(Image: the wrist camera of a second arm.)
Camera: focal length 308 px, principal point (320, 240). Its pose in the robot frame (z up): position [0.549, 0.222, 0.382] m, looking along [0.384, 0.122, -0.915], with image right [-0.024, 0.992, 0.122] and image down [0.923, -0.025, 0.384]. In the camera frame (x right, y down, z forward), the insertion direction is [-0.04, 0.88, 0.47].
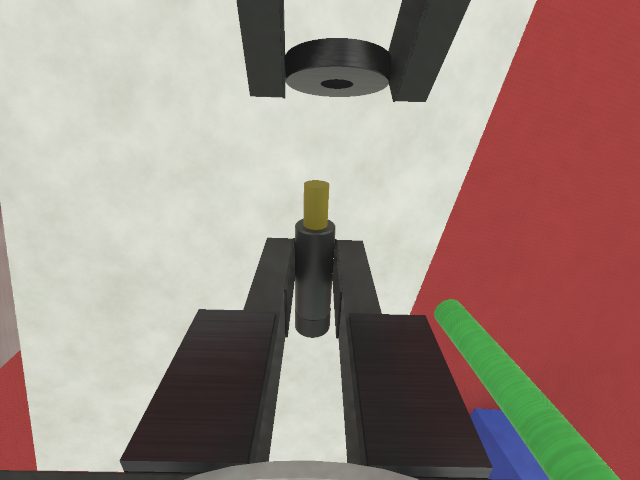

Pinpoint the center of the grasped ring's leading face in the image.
(336, 84)
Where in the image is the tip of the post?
(316, 183)
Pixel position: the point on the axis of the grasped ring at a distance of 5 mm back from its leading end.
(337, 68)
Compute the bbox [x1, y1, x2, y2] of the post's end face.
[303, 180, 329, 187]
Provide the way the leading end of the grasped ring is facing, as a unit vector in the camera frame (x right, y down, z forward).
[-0.03, 0.98, 0.20]
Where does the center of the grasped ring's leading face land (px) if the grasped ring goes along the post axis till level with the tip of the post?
(331, 177)
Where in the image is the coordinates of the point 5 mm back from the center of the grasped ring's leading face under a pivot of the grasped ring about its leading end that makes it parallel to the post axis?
(337, 67)
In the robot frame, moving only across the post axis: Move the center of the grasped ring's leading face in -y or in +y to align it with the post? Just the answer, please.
-y
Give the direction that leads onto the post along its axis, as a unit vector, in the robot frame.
[1.00, 0.00, -0.09]
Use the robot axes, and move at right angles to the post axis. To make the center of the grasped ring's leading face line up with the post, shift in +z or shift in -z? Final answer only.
+z
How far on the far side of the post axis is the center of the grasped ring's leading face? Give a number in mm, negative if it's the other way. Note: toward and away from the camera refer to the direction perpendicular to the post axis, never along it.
9
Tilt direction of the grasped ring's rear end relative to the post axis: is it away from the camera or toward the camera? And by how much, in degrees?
away, 16 degrees
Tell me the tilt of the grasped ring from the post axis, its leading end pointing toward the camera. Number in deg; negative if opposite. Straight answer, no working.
16
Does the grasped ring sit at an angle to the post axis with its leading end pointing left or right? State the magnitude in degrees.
right, 1 degree
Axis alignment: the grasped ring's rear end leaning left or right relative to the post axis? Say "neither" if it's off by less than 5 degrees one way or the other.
neither
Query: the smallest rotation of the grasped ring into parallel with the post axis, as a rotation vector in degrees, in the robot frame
[0, 16, 2]
